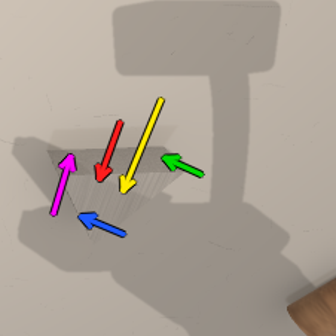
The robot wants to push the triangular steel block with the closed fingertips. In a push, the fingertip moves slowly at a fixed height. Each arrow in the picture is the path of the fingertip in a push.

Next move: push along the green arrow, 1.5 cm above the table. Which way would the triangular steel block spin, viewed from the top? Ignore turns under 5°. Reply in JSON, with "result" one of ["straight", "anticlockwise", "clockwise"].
{"result": "anticlockwise"}
